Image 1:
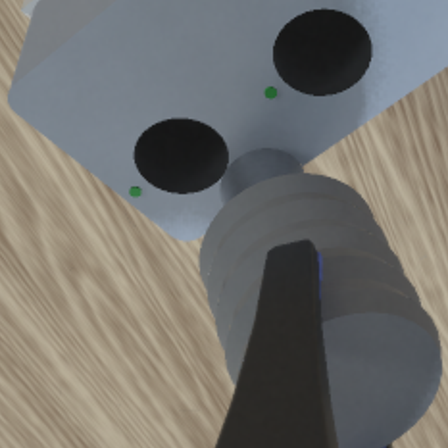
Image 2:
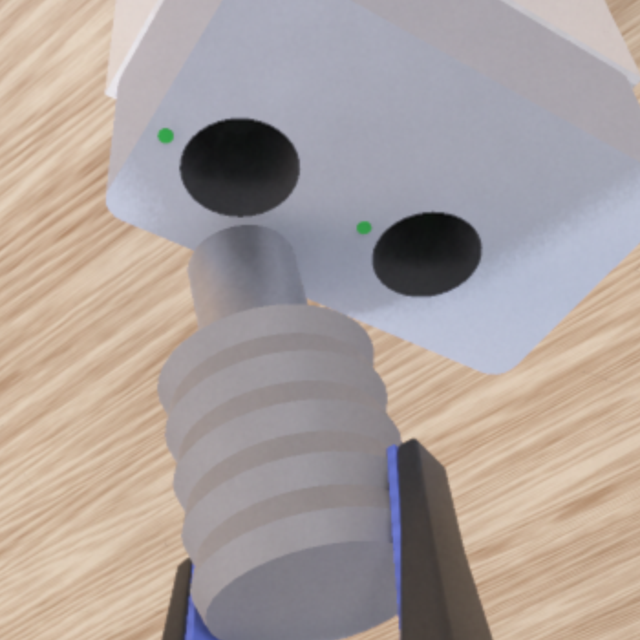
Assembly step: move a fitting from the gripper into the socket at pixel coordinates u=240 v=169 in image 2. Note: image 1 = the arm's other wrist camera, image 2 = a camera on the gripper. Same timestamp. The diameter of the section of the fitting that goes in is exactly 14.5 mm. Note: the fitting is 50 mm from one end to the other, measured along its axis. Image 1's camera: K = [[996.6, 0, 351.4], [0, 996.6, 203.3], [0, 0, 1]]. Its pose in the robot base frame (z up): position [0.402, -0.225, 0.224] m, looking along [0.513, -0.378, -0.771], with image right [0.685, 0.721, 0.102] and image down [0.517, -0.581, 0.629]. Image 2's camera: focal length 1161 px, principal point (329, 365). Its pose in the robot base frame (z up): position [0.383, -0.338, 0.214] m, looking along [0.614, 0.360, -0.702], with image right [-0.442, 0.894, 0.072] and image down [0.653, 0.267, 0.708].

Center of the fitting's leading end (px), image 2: (240, 260)
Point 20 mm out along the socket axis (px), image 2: (243, 272)
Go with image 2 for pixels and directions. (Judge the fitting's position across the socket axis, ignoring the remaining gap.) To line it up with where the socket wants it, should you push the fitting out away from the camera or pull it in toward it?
Pull in
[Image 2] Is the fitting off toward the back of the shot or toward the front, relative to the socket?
Toward the back
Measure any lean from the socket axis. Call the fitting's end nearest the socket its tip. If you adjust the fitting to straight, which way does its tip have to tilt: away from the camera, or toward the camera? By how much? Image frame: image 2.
Away from the camera, 8 degrees
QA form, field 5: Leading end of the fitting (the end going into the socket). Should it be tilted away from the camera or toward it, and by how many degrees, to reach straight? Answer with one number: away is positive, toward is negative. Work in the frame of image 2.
8°
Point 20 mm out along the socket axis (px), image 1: (177, 237)
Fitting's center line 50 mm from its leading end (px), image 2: (319, 597)
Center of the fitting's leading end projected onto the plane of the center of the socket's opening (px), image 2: (240, 253)
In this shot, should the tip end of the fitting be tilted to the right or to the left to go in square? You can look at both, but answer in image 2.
It should be tilted to the right.
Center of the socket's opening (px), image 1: (181, 157)
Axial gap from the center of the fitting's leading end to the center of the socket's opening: 1.6 mm
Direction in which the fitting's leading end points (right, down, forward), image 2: [-0.22, -0.79, 0.58]
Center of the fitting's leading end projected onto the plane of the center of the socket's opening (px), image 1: (261, 178)
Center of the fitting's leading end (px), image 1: (262, 184)
